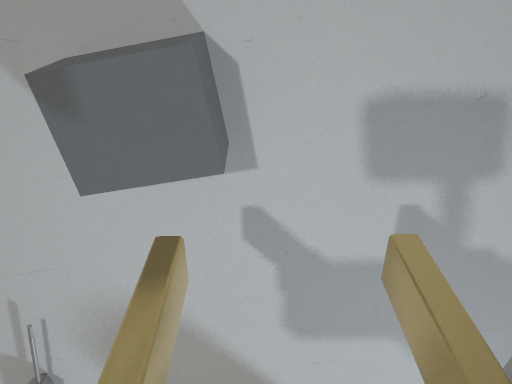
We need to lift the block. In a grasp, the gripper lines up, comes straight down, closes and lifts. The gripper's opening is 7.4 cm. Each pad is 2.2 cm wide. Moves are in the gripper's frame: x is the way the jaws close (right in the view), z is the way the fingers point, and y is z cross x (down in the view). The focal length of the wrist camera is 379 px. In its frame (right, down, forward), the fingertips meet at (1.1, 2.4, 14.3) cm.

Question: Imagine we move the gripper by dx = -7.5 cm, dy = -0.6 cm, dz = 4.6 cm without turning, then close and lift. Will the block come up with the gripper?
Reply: No.
